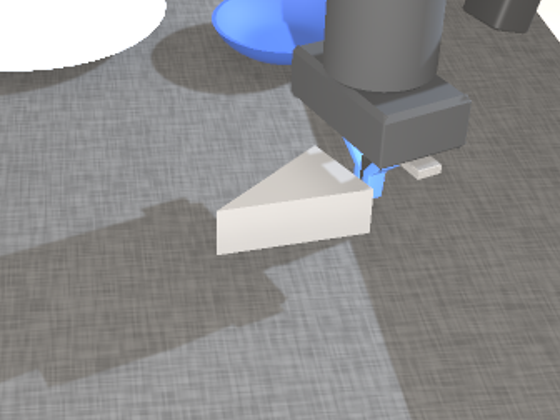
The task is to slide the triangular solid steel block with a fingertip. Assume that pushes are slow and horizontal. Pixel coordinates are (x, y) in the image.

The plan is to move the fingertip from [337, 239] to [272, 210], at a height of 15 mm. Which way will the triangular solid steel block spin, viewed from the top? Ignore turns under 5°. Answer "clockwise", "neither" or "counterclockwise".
clockwise

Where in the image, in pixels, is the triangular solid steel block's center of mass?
[301, 202]

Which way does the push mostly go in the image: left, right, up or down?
left
